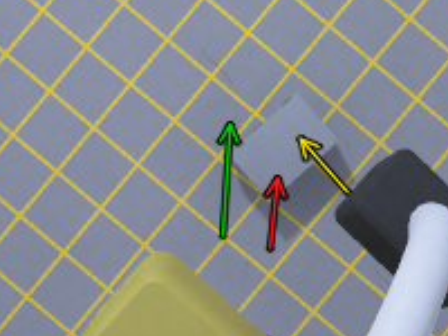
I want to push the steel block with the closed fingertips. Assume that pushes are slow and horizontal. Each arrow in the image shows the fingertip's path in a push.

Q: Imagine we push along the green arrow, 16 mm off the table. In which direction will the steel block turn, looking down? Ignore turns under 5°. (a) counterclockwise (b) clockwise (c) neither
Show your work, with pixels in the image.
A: The push goes from [223, 236] to [230, 124].
In the image, it goes mostly up.
The center of mass is at [282, 146].
The push's line passes left of the center of mass.
Pushing up, left of the center of mass, turns it clockwise.
Answer: b
